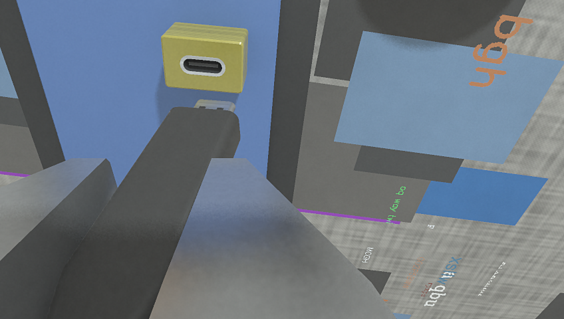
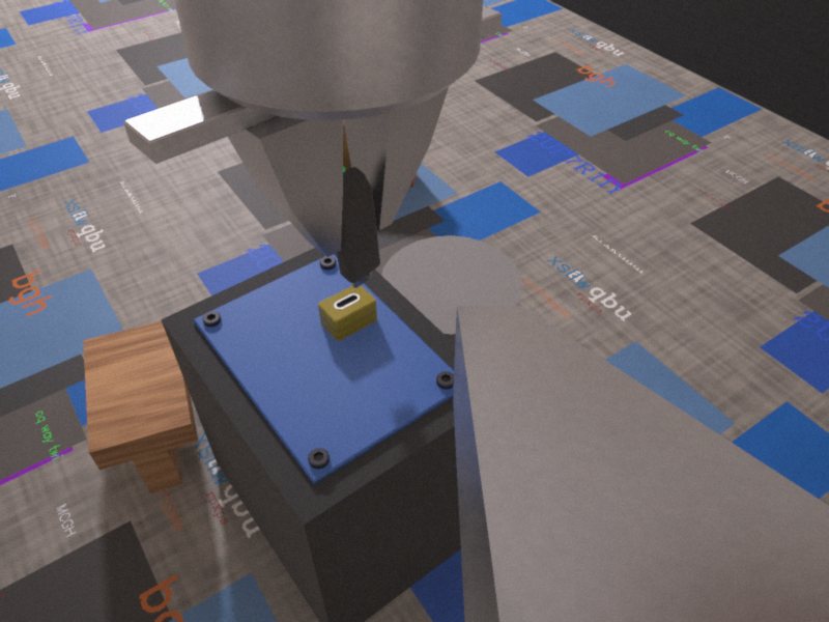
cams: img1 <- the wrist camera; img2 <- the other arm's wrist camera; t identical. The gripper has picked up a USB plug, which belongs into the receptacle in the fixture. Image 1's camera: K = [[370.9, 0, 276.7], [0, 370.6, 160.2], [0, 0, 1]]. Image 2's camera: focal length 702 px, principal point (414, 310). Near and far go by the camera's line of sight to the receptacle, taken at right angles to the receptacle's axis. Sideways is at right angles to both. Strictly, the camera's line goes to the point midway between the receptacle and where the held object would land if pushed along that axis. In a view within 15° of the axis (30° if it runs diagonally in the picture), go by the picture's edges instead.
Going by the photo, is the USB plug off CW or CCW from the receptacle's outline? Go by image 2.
It's off 5° CCW.

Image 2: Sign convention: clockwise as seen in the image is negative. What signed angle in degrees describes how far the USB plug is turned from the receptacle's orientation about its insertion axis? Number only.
5

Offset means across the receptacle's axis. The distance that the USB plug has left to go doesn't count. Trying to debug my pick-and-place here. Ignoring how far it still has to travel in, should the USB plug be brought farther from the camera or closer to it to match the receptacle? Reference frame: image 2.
Farther

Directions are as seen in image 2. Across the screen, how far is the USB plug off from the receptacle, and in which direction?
6.1 mm to the right

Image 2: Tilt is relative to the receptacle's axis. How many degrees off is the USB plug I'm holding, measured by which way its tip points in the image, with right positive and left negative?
2°

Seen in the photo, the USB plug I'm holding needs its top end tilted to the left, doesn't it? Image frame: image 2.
No

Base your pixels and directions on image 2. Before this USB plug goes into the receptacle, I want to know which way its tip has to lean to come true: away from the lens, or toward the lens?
Toward the lens

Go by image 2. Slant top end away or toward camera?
away
